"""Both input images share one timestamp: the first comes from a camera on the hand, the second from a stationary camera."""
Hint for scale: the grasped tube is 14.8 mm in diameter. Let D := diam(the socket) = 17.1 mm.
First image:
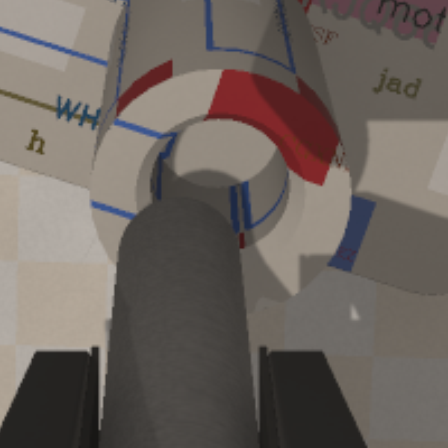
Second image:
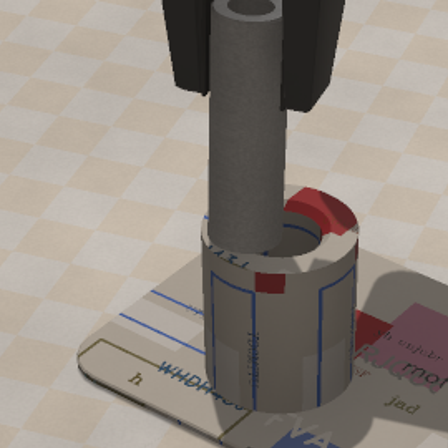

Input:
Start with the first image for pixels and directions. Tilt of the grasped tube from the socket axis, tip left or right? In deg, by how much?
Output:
0 deg
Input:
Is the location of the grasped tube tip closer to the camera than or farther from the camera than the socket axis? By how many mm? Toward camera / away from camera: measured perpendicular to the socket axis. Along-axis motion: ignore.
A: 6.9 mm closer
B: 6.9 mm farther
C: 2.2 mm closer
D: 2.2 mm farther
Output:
B
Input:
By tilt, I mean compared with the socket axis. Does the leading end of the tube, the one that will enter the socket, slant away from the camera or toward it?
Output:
away
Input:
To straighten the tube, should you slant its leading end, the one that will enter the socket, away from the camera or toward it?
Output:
toward
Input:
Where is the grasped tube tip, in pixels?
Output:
(179, 258)
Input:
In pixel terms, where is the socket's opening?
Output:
(220, 194)
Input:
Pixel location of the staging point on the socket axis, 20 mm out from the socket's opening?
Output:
(226, 310)
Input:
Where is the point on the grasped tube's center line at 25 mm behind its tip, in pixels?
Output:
(179, 403)
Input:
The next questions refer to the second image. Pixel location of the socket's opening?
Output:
(280, 227)
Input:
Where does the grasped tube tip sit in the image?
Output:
(245, 234)
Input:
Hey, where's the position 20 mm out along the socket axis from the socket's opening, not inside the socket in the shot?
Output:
(280, 140)
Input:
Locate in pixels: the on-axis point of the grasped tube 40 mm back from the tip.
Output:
(250, 43)
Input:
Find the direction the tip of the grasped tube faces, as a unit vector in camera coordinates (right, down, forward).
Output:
[-0.06, 0.77, 0.63]
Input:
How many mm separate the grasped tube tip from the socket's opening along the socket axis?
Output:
1.8 mm
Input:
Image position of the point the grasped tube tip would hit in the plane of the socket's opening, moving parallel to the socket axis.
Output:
(245, 242)
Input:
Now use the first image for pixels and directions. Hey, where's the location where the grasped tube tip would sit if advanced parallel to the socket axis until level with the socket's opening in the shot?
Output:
(179, 249)
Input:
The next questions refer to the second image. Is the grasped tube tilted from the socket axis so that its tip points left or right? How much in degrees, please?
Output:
left, 2 deg
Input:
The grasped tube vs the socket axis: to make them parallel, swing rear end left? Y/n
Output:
yes
